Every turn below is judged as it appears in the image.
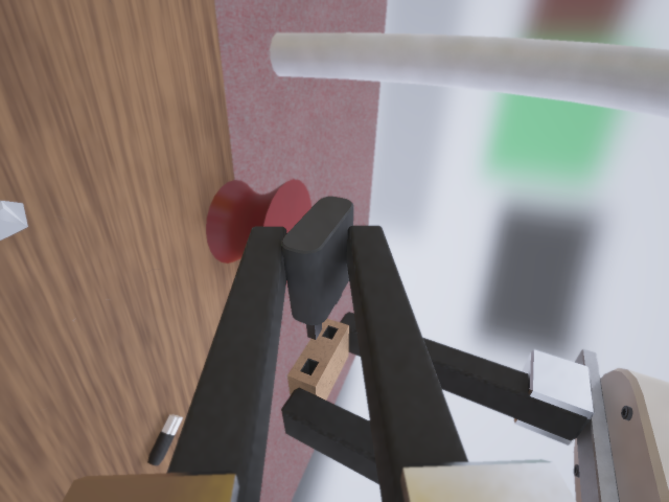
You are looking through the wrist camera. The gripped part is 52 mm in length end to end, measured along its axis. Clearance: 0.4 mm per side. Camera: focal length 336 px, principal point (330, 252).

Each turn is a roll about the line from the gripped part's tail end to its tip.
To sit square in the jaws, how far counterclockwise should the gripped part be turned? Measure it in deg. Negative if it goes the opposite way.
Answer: 26
